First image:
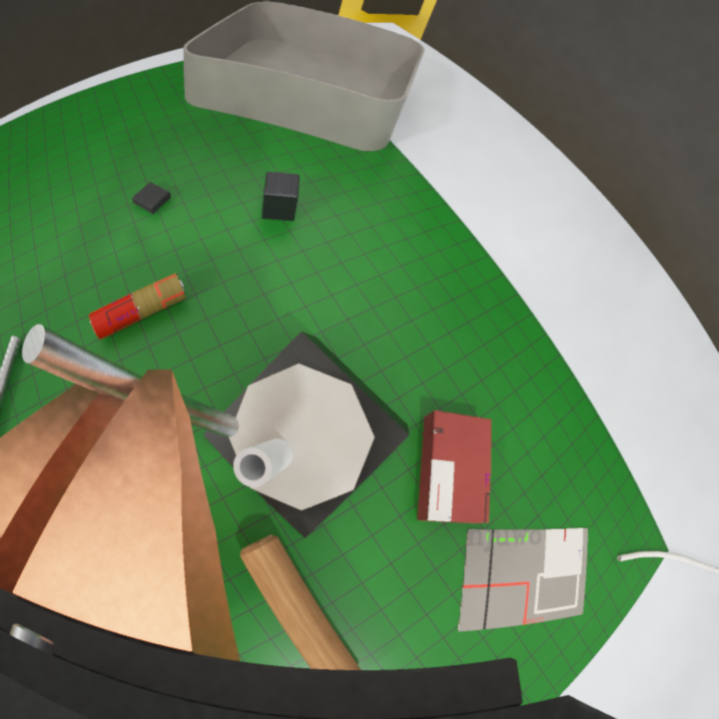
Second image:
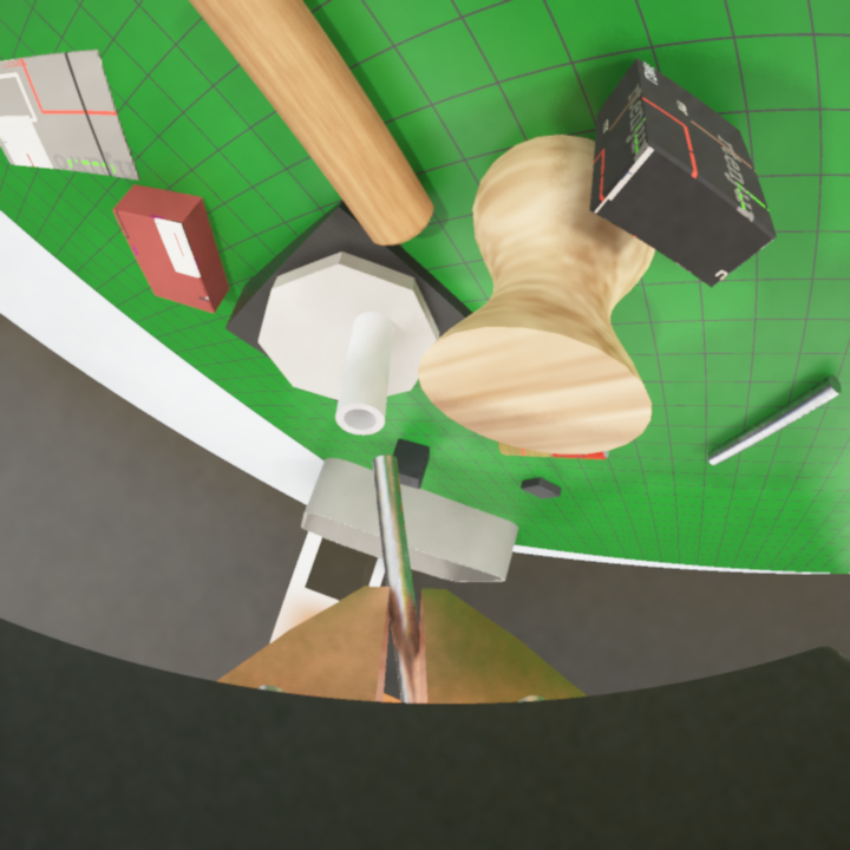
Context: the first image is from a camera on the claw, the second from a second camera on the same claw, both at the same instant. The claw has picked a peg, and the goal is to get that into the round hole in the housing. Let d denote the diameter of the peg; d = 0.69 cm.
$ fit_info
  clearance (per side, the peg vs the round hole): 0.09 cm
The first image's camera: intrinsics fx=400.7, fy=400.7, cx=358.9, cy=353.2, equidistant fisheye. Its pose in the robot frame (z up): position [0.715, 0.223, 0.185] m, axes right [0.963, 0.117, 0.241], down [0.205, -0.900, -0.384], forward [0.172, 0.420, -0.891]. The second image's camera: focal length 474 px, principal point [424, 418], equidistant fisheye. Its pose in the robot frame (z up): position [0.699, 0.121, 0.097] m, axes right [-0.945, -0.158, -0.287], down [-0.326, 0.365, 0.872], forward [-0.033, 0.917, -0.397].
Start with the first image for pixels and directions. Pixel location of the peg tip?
[229, 426]
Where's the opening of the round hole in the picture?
[252, 467]
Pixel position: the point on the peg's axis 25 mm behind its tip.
[185, 409]
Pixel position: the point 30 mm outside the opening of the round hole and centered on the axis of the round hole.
[219, 484]
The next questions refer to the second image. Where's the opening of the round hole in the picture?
[360, 419]
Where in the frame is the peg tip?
[384, 460]
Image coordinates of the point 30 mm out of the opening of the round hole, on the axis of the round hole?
[347, 522]
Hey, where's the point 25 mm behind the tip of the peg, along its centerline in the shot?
[394, 547]
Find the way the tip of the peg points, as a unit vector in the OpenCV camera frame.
[-0.14, -0.88, 0.45]
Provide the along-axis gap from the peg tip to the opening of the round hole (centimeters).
0.3
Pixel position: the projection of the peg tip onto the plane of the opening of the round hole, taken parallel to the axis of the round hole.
[385, 450]
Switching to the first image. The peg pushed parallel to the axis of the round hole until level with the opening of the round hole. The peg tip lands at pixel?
[232, 425]
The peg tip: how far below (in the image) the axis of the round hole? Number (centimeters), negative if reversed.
-1.5
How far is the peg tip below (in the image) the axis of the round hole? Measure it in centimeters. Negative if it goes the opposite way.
-1.5
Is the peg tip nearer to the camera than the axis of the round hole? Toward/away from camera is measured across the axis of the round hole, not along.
No
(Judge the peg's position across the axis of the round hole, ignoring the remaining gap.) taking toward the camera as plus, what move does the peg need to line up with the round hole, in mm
+2 mm
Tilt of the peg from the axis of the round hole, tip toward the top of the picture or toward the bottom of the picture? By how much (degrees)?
14 degrees down
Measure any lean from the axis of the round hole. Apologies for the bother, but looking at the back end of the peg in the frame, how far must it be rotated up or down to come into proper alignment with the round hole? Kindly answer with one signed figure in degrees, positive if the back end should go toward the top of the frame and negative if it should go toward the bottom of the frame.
-14°
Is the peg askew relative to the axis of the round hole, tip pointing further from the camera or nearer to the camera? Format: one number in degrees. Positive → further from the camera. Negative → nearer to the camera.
-5
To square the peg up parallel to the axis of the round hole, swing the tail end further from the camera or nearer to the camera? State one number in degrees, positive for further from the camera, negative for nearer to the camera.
-5
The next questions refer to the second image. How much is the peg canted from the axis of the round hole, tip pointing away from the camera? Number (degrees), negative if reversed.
-11
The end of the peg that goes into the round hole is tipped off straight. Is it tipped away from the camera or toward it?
toward
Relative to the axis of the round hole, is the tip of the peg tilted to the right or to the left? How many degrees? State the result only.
11 degrees left
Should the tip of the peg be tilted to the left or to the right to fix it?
The tip should be tilted to the right.
